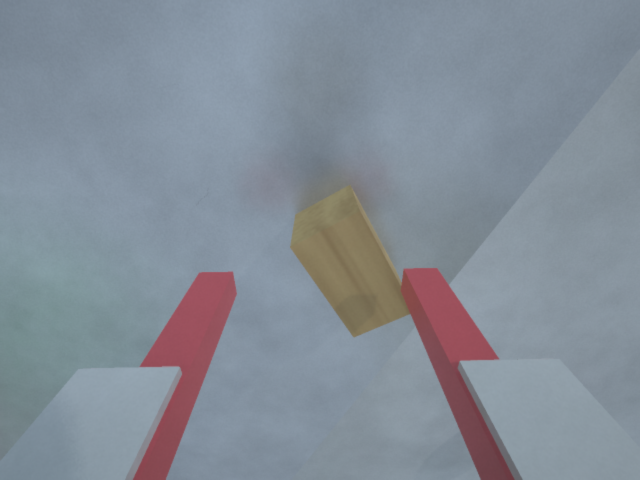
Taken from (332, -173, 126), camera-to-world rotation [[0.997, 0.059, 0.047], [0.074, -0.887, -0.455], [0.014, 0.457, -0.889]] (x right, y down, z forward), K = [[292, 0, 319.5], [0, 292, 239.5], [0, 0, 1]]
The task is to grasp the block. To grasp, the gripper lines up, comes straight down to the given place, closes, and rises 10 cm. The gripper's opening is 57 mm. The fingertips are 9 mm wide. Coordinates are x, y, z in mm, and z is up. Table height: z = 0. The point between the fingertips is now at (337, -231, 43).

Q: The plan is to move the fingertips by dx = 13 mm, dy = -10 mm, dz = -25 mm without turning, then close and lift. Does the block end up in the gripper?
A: Yes.

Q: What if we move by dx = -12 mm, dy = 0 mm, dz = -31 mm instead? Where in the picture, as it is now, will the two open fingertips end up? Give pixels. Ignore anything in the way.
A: (225, 238) and (355, 235)

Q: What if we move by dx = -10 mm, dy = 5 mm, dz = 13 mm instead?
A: (192, 289) and (384, 286)

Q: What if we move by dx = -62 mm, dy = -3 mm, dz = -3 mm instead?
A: (59, 273) and (223, 270)

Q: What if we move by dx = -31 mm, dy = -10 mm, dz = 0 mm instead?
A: (149, 298) and (310, 295)

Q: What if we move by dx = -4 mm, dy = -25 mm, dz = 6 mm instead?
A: (223, 346) and (379, 343)

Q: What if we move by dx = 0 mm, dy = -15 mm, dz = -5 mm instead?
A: (241, 305) and (390, 302)
